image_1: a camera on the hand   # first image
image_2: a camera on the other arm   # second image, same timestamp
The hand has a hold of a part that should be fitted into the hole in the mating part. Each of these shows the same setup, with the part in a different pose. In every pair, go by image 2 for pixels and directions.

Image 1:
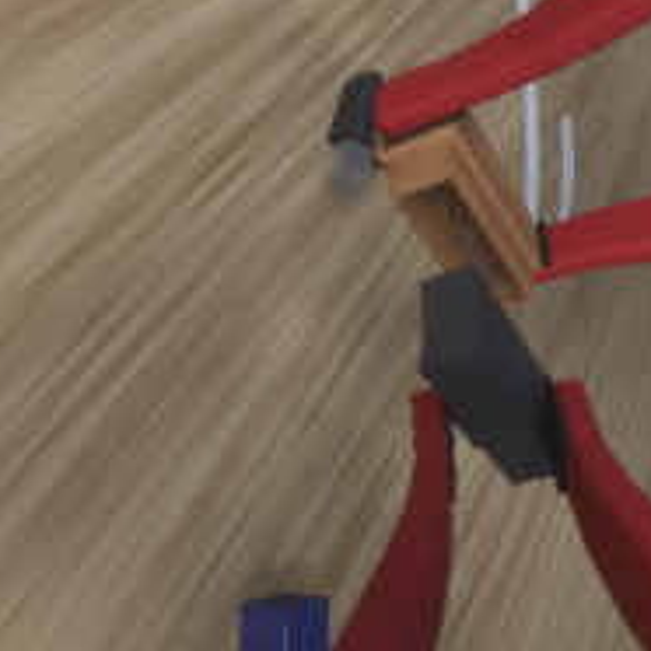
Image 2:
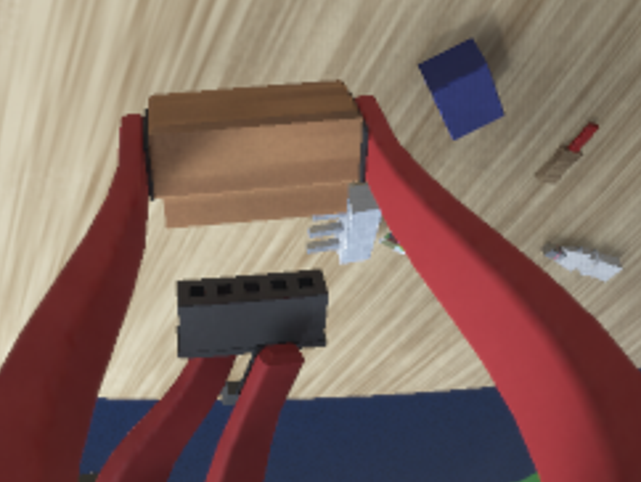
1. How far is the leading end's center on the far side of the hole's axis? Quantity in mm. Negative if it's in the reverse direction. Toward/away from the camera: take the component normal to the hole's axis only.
-3
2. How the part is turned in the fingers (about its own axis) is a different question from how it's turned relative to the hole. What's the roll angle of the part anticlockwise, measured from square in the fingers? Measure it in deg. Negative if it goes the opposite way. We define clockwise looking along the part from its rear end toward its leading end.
24
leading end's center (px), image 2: (251, 287)
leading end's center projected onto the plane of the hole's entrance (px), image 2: (250, 213)

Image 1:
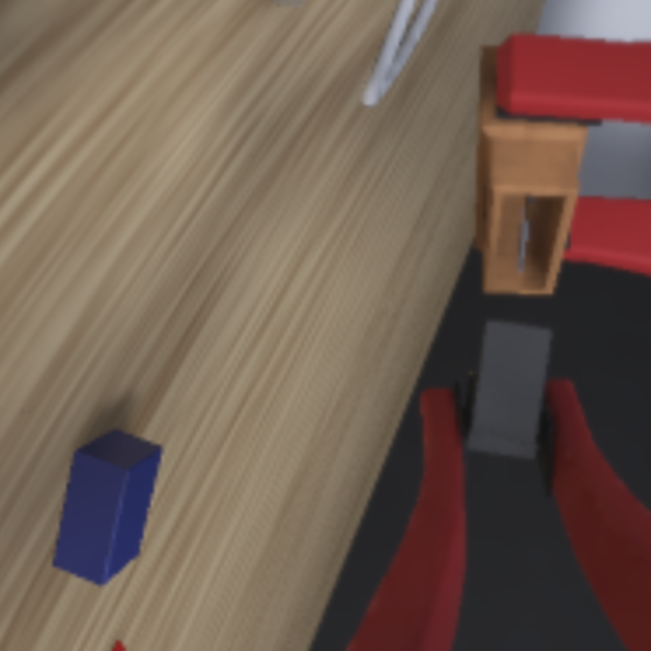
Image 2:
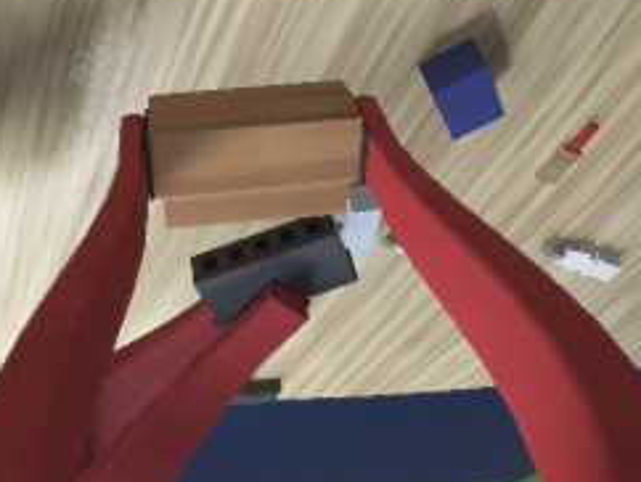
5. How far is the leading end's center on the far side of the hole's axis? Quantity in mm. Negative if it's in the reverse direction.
2
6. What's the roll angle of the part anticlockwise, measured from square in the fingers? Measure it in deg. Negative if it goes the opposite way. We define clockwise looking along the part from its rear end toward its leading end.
4
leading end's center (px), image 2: (261, 245)
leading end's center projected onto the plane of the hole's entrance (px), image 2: (260, 200)

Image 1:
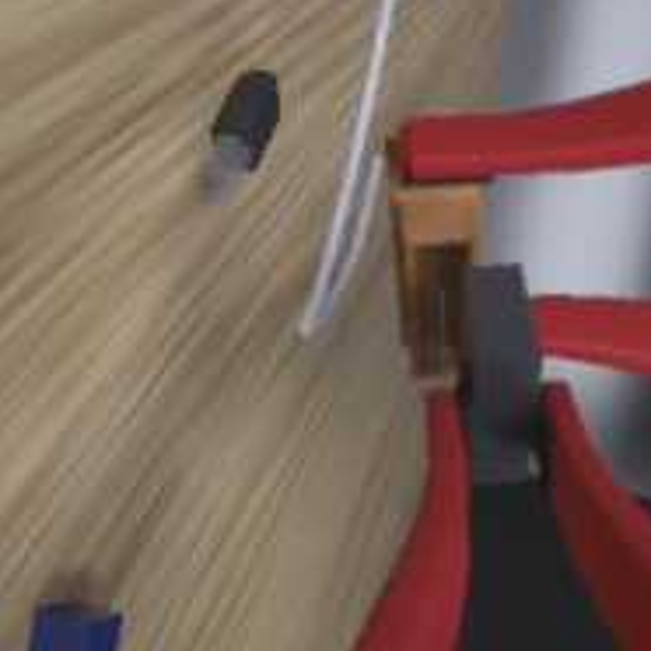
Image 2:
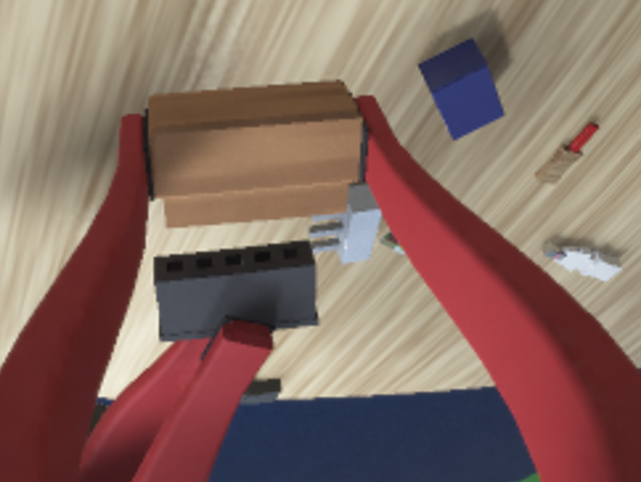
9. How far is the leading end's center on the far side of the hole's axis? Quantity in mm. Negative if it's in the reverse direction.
-7
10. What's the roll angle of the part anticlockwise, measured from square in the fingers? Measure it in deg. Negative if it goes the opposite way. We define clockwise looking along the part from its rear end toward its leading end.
0
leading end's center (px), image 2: (233, 260)
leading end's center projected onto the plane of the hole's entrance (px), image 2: (232, 226)

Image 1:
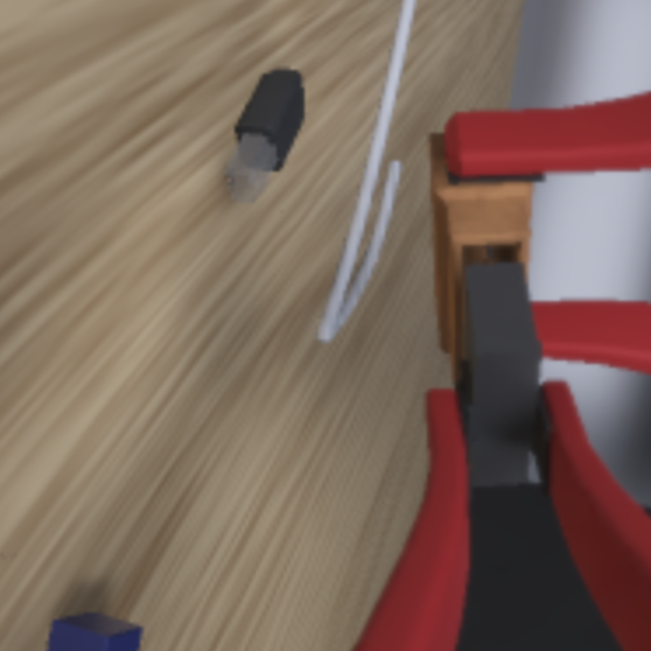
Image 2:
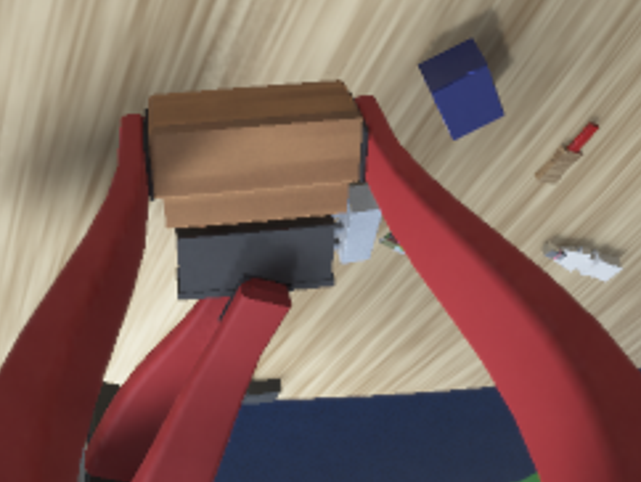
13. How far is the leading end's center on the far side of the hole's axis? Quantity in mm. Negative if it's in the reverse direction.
0
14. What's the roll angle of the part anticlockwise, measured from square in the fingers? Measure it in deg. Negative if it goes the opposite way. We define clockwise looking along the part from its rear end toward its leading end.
0
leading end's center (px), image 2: (254, 218)
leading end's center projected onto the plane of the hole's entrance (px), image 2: (253, 204)

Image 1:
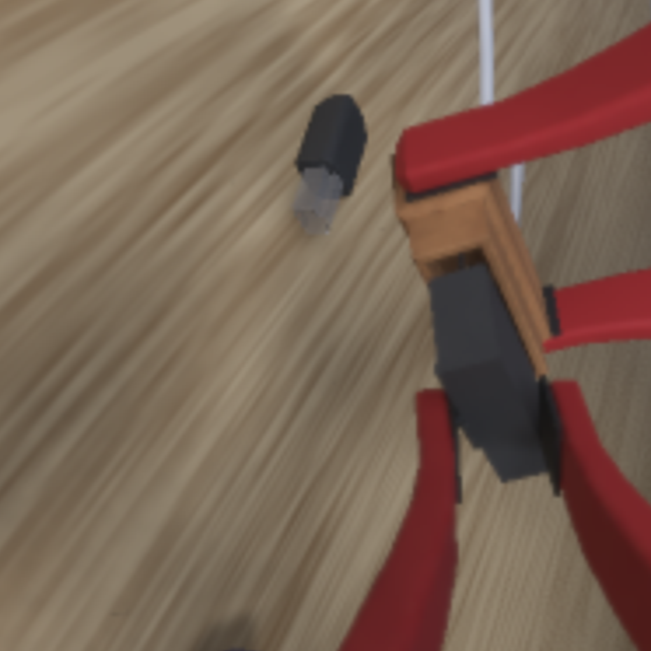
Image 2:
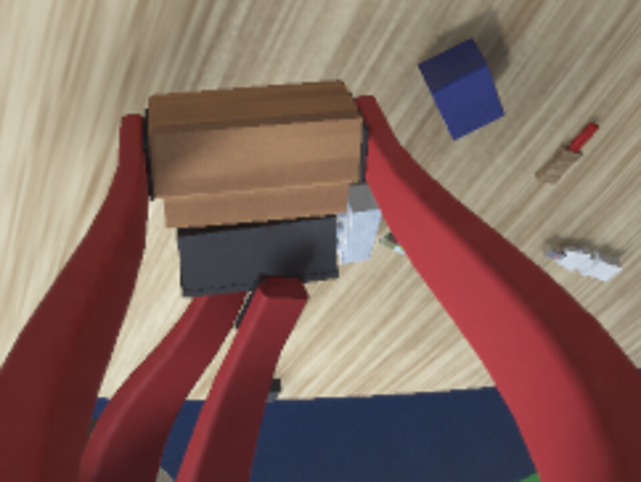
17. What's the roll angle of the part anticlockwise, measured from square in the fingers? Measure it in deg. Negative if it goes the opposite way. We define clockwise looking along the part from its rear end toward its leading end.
18
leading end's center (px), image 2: (254, 213)
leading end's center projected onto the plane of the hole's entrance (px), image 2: (254, 205)
